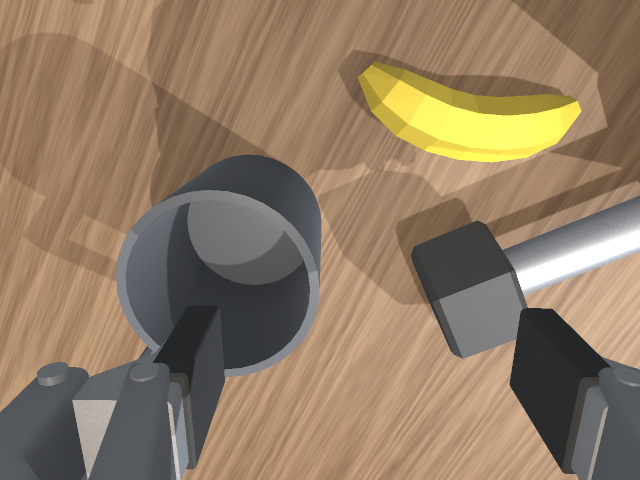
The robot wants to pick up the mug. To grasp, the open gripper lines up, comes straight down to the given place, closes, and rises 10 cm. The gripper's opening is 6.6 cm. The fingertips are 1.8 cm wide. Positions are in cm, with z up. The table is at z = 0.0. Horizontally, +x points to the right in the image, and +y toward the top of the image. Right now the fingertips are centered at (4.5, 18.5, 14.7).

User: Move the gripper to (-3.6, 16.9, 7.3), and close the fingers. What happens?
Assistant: It's held firmly, and lifts cleanly.
